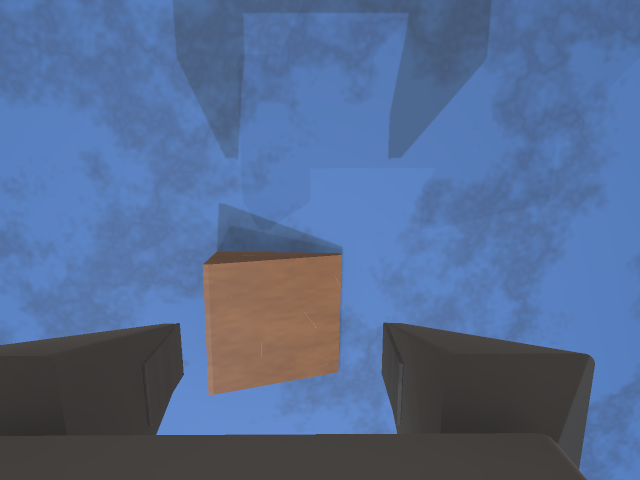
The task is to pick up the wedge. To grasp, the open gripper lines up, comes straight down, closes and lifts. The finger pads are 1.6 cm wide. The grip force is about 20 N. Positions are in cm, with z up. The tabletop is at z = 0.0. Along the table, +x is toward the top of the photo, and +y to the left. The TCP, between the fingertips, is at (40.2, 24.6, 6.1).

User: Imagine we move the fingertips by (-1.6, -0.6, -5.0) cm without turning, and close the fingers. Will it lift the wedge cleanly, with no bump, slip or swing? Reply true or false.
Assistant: false

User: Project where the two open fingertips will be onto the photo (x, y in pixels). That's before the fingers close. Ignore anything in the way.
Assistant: (240, 328) and (376, 328)

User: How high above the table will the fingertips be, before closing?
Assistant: 1.1 cm

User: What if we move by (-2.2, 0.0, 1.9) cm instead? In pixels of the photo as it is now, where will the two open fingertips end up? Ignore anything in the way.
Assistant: (164, 469) and (392, 468)
